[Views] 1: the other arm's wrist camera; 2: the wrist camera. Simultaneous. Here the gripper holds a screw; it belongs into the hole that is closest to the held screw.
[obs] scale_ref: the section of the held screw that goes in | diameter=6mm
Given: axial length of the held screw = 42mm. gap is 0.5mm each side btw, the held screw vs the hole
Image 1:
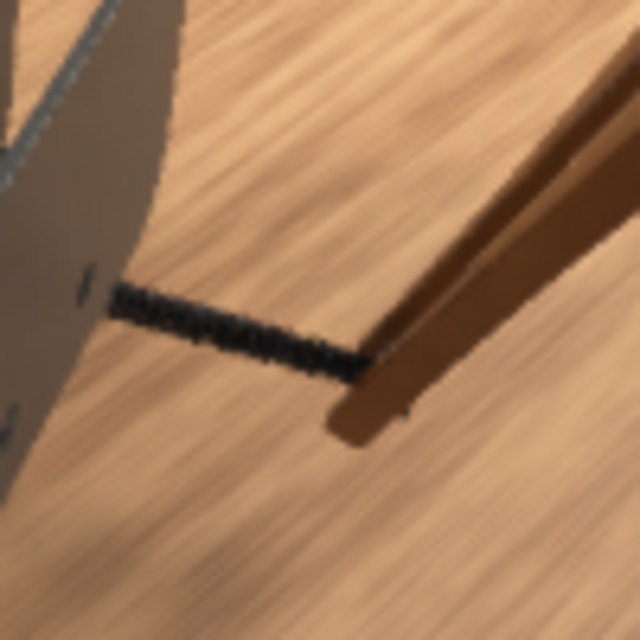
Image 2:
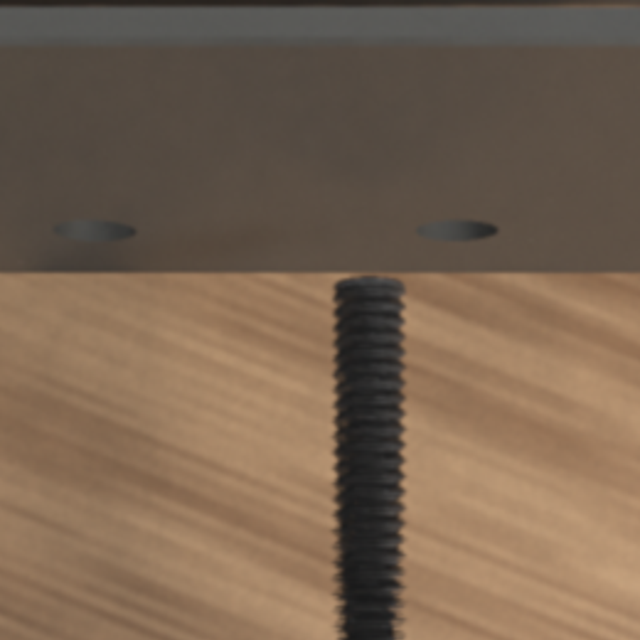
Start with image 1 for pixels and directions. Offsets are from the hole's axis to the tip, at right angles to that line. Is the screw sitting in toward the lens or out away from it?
in

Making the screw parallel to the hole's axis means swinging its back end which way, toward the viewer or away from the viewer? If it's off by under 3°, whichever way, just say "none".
none

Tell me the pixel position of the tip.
(112, 298)

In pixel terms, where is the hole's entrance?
(84, 287)

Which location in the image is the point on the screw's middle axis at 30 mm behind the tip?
(328, 361)

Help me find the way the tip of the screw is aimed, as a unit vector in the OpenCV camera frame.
[-0.93, -0.29, 0.22]

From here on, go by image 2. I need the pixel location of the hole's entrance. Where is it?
(457, 230)

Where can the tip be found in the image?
(369, 283)

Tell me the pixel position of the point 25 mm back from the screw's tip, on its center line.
(369, 601)

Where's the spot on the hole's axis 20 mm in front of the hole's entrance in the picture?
(459, 470)

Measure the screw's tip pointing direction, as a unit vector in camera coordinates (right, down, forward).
[0.00, -0.98, 0.21]

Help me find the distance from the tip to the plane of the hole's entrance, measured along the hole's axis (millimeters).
6.0 mm

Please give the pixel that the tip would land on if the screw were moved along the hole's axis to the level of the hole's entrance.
(369, 211)

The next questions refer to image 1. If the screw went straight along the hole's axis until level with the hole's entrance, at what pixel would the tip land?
(70, 285)

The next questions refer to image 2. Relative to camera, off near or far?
Near

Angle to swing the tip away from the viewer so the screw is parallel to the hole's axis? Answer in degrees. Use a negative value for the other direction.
0

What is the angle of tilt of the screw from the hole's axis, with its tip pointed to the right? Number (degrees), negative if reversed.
0
